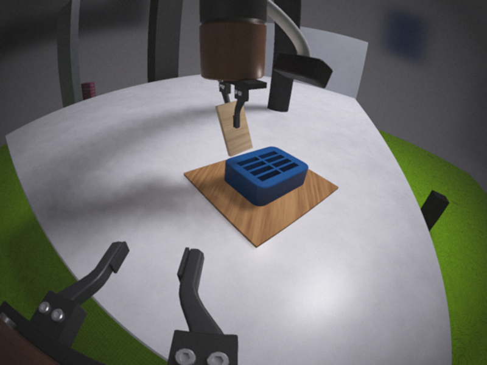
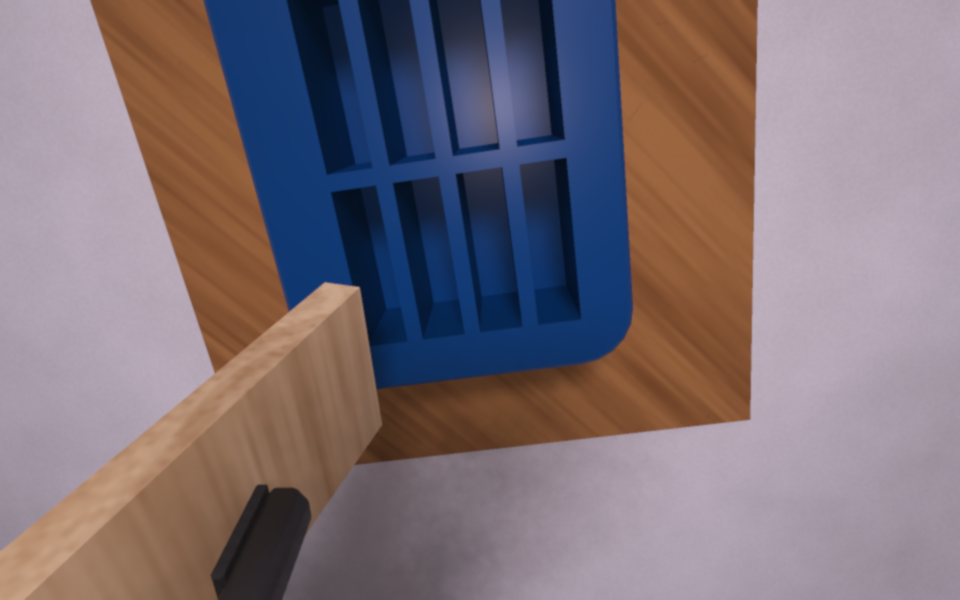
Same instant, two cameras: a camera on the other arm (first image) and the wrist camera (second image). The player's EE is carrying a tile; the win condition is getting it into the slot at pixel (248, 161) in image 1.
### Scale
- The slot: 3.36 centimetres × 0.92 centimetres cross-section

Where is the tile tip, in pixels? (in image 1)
[240, 151]
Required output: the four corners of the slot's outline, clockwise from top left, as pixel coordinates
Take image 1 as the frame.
[235, 162], [255, 156], [260, 159], [240, 166]
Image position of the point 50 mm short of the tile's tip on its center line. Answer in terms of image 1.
[230, 111]
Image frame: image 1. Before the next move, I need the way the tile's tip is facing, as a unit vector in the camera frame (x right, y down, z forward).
[0.22, 0.88, 0.43]
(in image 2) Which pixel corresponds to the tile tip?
[355, 357]
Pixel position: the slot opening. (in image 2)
[370, 270]
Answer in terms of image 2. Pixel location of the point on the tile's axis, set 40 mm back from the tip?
[198, 535]
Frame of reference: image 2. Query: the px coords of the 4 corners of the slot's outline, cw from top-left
[330, 192], [376, 185], [407, 341], [366, 346]
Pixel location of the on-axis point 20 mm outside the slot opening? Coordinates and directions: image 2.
[346, 301]
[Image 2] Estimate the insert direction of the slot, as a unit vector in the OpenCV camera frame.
[0.02, -0.32, 0.95]
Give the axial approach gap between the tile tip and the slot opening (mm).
15.2 mm
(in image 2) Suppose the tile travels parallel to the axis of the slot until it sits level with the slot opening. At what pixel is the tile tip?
[372, 327]
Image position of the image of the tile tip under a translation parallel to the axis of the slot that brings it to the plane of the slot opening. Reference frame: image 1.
[239, 162]
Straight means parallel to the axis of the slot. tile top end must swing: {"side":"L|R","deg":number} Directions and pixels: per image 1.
{"side":"R","deg":19}
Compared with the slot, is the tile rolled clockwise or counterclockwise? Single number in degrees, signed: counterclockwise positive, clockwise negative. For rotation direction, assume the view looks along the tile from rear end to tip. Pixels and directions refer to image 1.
-8
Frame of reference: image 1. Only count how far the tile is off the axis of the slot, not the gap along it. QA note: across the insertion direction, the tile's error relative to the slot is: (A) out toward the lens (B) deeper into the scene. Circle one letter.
A
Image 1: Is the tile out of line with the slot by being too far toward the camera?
Yes
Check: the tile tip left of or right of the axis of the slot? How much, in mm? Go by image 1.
left, 10.7 mm
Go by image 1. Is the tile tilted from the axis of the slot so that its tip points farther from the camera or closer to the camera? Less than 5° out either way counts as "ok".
closer
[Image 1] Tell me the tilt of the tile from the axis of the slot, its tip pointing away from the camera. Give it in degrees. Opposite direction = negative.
-8
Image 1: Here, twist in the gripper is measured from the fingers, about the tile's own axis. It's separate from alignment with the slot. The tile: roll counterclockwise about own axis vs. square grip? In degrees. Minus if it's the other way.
2
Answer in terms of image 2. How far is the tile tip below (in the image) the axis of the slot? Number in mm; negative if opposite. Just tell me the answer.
12.8
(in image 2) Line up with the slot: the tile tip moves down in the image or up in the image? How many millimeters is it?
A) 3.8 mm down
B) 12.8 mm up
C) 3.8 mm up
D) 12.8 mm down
B
